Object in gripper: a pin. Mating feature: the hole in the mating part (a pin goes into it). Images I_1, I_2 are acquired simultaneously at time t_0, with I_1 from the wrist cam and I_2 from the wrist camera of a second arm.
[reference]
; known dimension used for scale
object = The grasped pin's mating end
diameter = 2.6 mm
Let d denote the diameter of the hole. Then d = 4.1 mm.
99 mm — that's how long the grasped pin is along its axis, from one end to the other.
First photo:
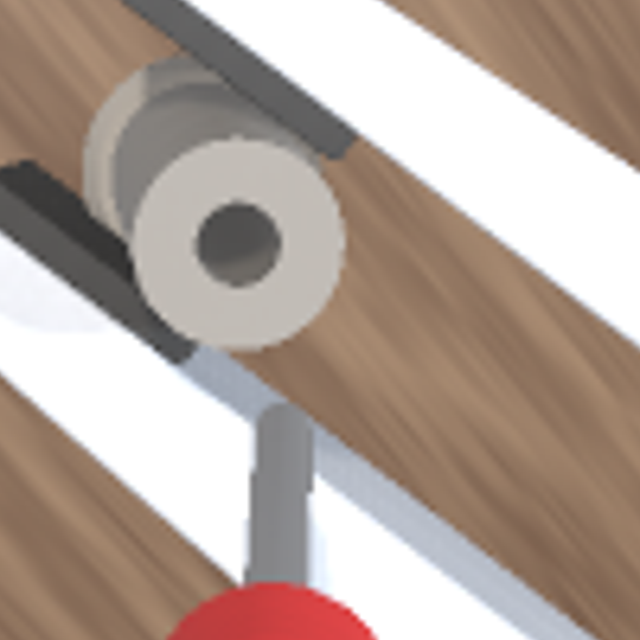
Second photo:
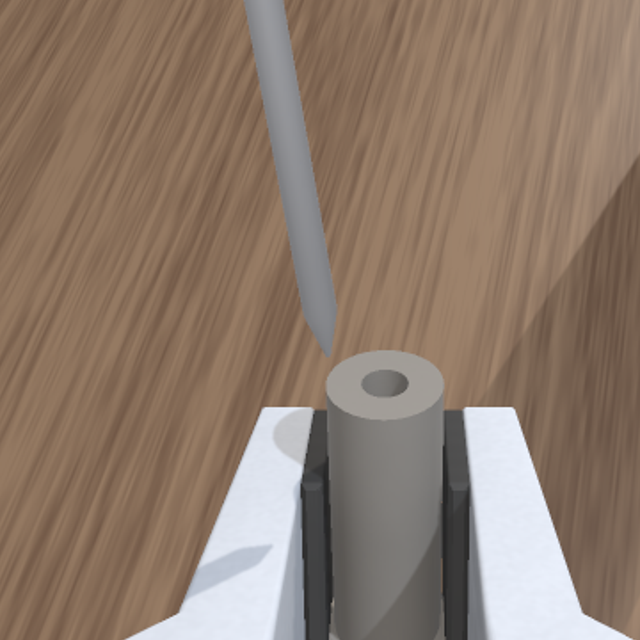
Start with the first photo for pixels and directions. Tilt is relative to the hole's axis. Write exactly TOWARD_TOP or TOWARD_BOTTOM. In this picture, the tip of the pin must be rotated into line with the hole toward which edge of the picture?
TOWARD_BOTTOM
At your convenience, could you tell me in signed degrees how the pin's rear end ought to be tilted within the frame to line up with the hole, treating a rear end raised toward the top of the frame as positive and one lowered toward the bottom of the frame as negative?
+5°
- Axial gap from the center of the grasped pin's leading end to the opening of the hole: 6.4 mm
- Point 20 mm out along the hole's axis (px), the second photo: [382, 168]
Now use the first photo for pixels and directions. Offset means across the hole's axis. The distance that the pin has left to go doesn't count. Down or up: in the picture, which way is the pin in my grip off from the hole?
down
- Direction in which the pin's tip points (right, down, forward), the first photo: [0.02, -0.15, 0.99]
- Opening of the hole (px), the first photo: [238, 244]
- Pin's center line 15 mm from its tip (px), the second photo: [296, 181]
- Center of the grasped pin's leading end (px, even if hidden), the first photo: [284, 407]
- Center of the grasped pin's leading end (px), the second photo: [328, 355]
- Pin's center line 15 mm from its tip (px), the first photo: [280, 504]
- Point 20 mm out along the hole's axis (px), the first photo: [272, 311]
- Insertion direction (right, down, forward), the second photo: [0.00, 0.92, 0.40]
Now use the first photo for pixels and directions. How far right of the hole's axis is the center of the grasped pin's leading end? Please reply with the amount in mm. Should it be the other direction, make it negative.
1.6
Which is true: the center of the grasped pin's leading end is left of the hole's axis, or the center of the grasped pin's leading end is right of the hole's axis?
Right
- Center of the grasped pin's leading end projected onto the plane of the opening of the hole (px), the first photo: [273, 383]
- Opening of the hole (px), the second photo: [384, 383]
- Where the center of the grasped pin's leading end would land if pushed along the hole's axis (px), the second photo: [330, 422]
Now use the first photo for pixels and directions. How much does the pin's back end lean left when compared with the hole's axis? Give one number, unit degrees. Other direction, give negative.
5
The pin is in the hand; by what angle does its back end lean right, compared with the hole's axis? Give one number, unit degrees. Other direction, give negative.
-5
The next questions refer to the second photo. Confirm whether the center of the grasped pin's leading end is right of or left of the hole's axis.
Left
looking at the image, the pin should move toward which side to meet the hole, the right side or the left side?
the right side
